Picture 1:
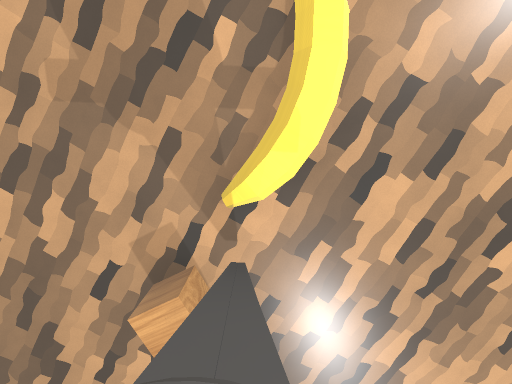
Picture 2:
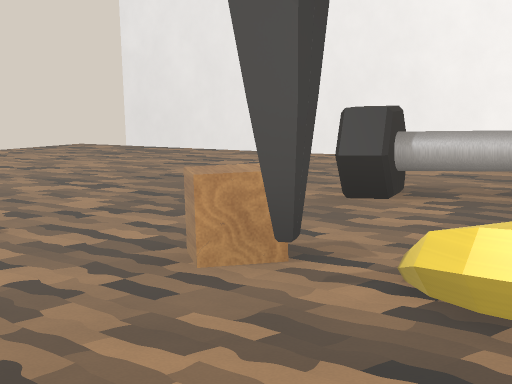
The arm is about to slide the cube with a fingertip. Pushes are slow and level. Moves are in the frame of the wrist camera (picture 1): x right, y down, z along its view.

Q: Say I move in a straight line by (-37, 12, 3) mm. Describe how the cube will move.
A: It slides, and turns counterclockwise by about 25° (seen from above).

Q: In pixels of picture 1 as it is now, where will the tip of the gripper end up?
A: (183, 282)

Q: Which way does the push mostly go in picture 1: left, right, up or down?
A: left

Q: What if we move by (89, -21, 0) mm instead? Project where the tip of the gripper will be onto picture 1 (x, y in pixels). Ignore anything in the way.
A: (370, 234)

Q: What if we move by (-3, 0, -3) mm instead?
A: (233, 267)

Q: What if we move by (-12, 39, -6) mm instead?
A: (218, 329)

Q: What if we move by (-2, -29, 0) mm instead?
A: (234, 222)
